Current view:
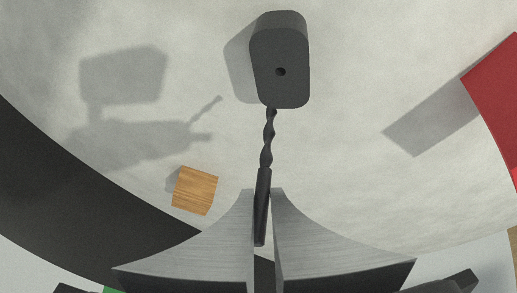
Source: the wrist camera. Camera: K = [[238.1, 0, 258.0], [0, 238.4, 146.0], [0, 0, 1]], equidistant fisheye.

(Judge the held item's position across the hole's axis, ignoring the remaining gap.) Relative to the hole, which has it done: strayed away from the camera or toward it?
away
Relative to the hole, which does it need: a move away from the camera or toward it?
toward
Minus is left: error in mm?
-2 mm
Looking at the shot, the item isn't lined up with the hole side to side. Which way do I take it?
Right
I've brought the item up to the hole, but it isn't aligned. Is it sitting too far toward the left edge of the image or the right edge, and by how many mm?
The left edge, 2 mm
